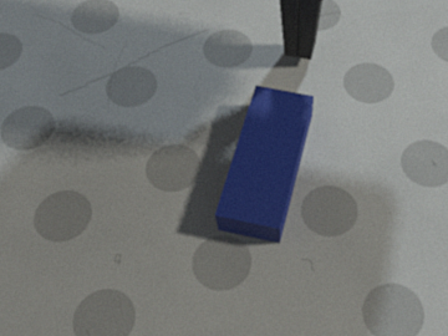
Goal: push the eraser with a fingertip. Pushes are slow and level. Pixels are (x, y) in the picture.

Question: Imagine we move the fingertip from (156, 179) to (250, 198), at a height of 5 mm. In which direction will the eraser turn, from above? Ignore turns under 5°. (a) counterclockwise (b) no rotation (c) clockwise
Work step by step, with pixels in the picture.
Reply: In the picture, it goes mostly right.
The center of mass is at (267, 161).
The push's line passes below the center of mass.
Pushing right, below the center of mass, turns it counterclockwise.
Answer: a
